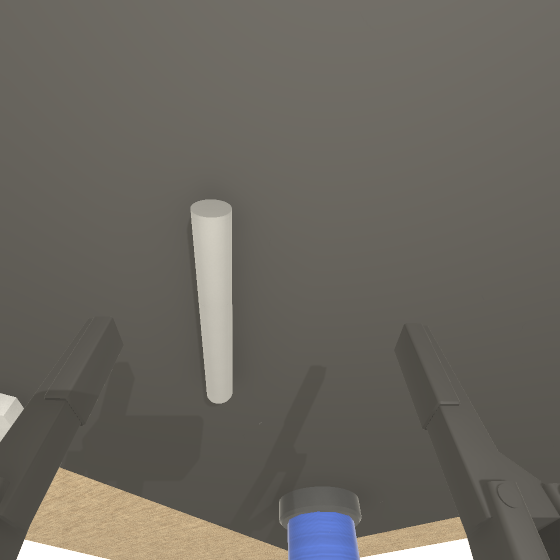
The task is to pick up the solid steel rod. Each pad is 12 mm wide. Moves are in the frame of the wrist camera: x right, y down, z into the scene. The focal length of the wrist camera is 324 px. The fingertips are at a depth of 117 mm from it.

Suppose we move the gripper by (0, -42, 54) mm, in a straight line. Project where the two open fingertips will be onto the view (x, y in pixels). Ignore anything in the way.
(169, 234) and (360, 239)

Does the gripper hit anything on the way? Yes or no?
Yes

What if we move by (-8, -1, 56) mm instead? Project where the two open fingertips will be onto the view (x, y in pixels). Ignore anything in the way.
(155, 313) and (345, 317)

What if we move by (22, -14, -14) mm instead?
(168, 294) and (482, 302)
